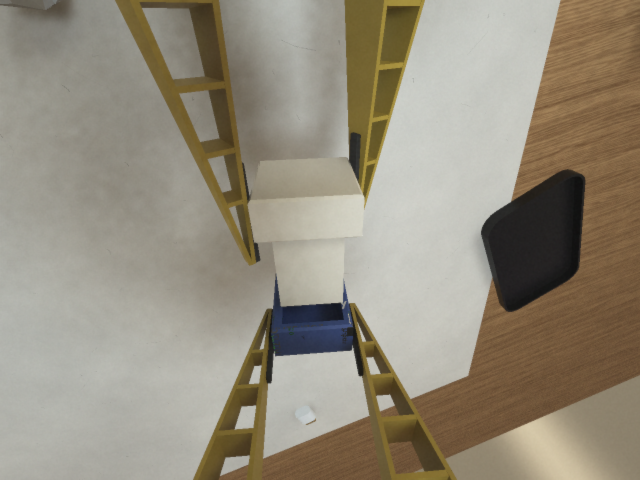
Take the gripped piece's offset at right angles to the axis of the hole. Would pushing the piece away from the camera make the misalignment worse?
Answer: Yes

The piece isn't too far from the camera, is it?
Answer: Yes, it is.

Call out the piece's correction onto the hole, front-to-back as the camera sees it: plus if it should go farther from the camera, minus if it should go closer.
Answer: -2.5 mm

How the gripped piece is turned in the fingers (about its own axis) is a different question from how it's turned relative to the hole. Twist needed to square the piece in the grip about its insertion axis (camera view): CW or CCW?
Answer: CCW

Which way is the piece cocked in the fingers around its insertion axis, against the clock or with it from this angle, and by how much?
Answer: With the clock, 31°
